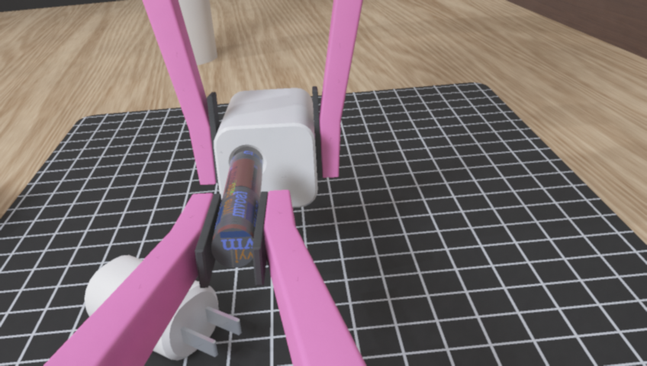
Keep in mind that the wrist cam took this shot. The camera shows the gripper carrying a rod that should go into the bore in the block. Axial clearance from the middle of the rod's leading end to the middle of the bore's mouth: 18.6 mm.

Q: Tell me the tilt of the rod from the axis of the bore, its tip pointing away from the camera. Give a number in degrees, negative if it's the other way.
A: 2
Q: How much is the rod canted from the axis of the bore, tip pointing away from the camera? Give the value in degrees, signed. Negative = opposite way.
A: 2
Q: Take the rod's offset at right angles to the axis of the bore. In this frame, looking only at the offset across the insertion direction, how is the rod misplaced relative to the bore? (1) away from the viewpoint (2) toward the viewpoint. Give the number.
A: 2
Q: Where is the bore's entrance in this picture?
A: (247, 162)
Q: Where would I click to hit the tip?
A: (246, 166)
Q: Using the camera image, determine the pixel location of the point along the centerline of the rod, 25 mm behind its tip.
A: (242, 193)
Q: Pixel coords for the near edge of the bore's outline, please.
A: (250, 147)
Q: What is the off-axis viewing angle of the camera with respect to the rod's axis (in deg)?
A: 20°
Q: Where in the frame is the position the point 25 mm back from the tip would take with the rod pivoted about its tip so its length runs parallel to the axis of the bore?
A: (240, 194)
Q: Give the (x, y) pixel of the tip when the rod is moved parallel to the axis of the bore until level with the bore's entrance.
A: (250, 149)
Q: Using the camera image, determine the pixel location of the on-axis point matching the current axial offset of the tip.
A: (243, 180)
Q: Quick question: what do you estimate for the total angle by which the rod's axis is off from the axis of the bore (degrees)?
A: 2°
